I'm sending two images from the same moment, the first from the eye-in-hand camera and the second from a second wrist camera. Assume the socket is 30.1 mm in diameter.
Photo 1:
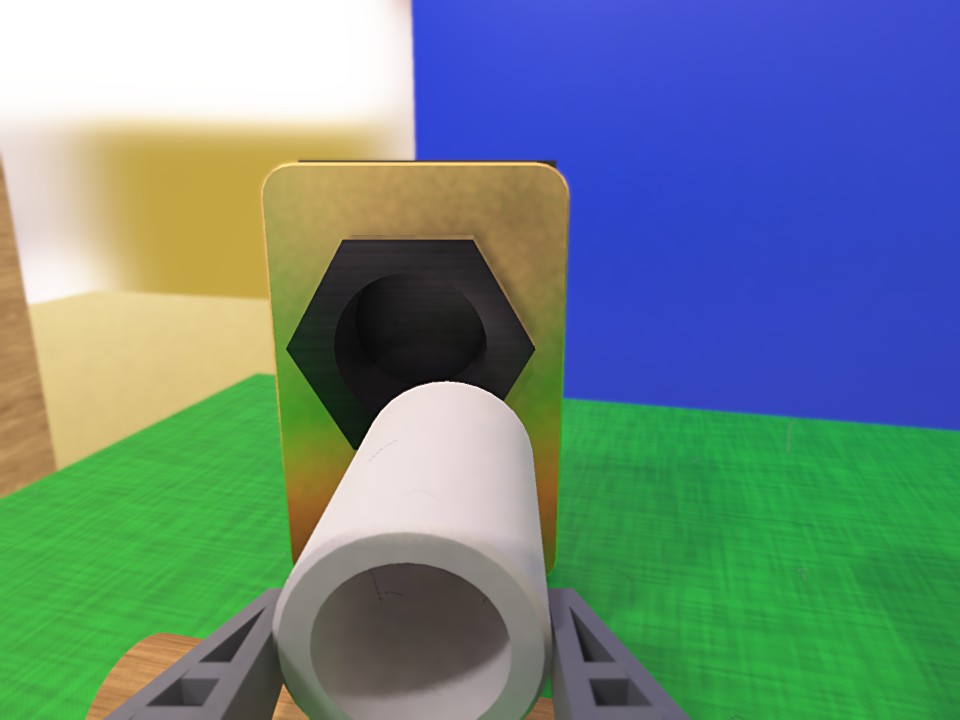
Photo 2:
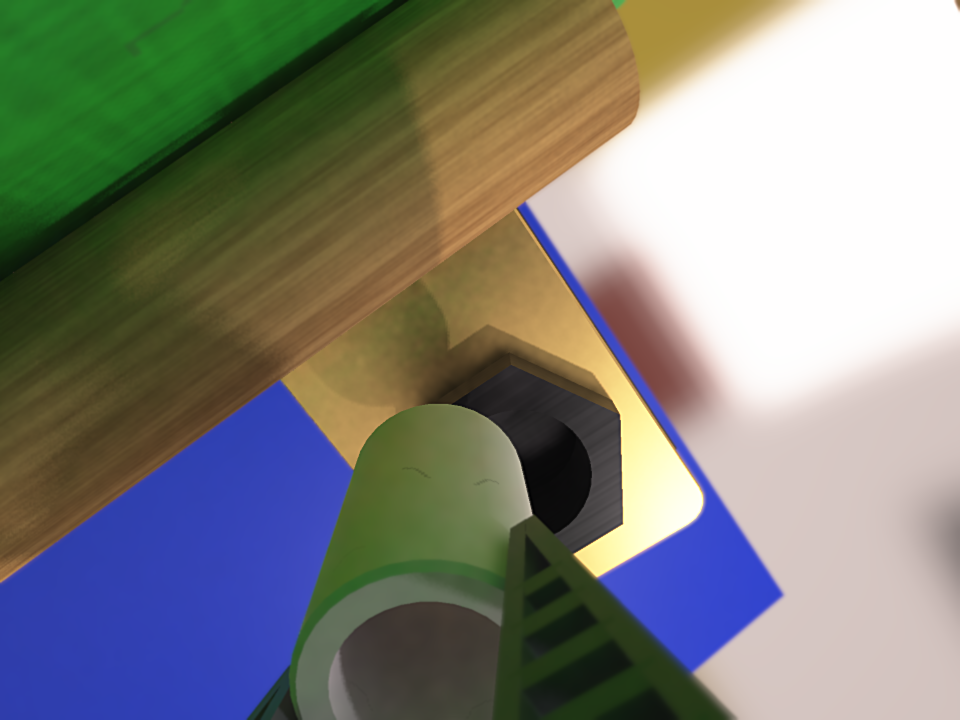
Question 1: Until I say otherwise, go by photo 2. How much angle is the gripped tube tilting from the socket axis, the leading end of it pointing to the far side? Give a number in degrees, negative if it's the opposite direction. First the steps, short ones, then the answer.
If it were straight, the gripped tube would be seen about 26° from end-on
It's seen about 25° from end-on
Its tail end leans 26 - 25 = 1° to the near side, so its leading end points to the far side
So: +1
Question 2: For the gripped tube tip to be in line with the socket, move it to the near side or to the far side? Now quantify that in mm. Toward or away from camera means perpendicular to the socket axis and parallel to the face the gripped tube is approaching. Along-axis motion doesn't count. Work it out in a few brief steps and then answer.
Photo 2: leading end at [438, 483], socket at [519, 478]
Photo 1: leading end at [448, 463], socket at [410, 349]
Let g be the gap along the axis, d the offset away from photo 2's camera, and s the offset to the right in photo 2
s ≈ -15.4 mm
In photo 2 it looks -0.8 mm out along the axis: 0.43 g + 0.9 d + 0.11 s = -0.8
In photo 1 it looks 16.3 mm out along the axis: 0.27 g - 0.94 d - 0.21 s = 16.3
Solving: g = 19.5 mm, d = -8.3 mm
So: Far side, 8.3 mm
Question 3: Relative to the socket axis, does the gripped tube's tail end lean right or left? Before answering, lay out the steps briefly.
Leading end at [438, 483]
50 mm back along its center line: [428, 687]
If it were straight, that would be at [411, 690]
The difference has a component of 17.7 px right
At about 9.41 px/mm, that's 17.7 / 9.41 = 1.9 mm
Its tail end leans asin(1.9 / 50) = 2° that way, so its leading end points left
So: Right
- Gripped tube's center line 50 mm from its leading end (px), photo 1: [410, 652]
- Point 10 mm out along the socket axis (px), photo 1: [405, 362]
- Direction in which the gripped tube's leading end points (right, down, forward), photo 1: [0.03, -0.25, 0.97]
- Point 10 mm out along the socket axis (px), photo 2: [522, 500]
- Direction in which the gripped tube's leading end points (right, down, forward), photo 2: [-0.04, -0.26, 0.96]
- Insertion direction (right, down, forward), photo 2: [0.00, -0.27, 0.96]
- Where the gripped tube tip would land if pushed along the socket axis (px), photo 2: [444, 441]
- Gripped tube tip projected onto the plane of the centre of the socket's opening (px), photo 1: [452, 423]
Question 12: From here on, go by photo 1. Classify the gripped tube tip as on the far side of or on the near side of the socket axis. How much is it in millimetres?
Far side, 13.4 mm
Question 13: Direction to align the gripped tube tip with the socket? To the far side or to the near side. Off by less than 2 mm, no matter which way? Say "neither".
Near side
